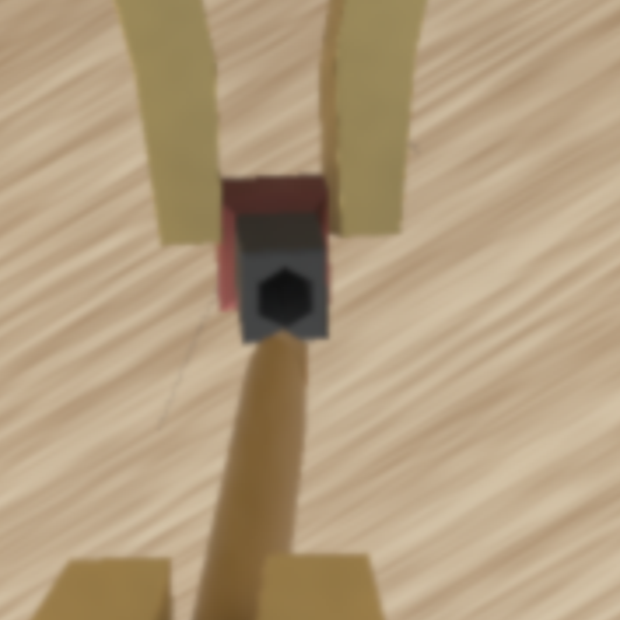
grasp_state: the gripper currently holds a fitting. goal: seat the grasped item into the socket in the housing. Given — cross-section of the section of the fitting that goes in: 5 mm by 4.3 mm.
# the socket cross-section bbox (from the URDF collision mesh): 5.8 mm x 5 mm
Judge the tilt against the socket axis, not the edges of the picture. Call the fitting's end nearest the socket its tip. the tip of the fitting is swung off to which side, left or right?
right
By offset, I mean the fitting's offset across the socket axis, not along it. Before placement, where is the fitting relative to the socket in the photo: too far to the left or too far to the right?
It's too far to the left.
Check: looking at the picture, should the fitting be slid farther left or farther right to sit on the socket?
Farther right
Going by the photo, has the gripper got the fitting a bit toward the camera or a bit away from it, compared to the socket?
A bit away from the camera, 1.1 mm.
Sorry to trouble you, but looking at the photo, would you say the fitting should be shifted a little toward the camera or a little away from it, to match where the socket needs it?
toward
